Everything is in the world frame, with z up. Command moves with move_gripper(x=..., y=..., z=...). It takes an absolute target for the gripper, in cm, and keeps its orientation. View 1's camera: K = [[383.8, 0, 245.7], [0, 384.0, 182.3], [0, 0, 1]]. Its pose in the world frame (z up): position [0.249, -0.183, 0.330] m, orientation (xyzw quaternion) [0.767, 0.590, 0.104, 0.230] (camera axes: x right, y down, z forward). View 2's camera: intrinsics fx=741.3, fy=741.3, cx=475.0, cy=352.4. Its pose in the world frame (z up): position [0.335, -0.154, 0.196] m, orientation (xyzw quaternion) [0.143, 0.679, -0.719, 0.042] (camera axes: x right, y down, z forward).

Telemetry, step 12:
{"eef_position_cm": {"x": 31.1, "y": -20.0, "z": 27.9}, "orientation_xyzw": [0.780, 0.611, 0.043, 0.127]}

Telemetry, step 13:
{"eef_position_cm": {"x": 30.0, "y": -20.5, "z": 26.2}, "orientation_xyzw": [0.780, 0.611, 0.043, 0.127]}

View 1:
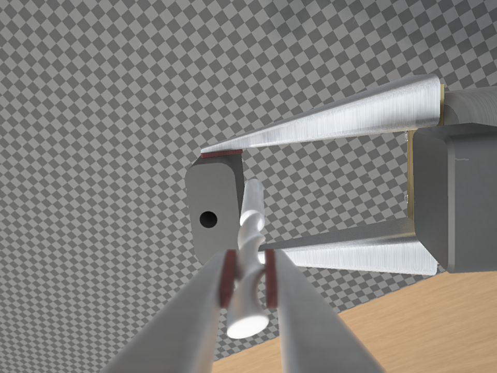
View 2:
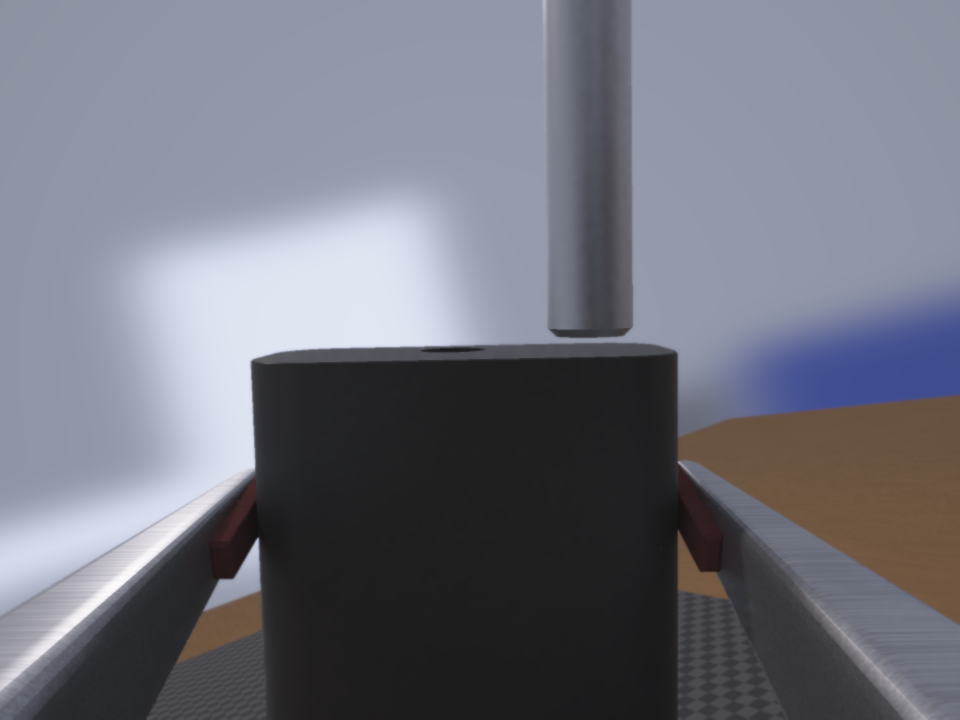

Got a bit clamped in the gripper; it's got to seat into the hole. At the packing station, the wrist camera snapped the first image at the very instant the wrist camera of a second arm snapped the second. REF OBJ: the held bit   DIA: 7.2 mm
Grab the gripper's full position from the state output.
{"x": 30.0, "y": -20.5, "z": 26.2}

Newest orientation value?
[0.780, 0.611, 0.043, 0.127]

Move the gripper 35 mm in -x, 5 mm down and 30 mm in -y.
move_gripper(x=26.5, y=-23.5, z=25.7)
